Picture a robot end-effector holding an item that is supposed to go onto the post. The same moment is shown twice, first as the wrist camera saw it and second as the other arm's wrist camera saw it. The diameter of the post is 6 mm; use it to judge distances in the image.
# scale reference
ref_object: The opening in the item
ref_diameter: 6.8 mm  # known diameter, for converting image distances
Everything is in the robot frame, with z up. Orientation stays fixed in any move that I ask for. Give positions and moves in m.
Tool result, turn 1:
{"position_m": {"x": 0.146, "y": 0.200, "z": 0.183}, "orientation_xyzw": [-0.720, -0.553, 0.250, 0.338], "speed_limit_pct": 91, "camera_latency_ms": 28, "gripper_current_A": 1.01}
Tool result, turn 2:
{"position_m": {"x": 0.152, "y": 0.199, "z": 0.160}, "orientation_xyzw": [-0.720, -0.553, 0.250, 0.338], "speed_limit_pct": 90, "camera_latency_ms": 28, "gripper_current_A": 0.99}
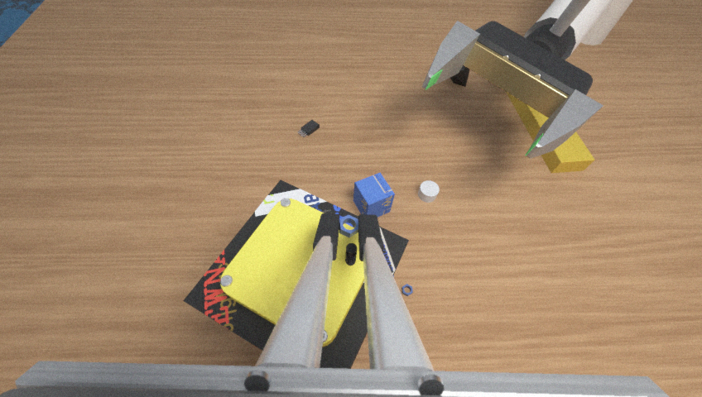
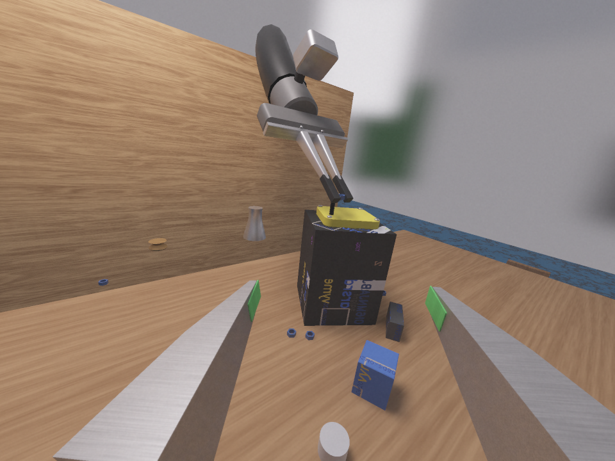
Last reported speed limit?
90%
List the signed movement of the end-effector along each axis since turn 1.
{"x": 0.006, "y": -0.001, "z": -0.023}
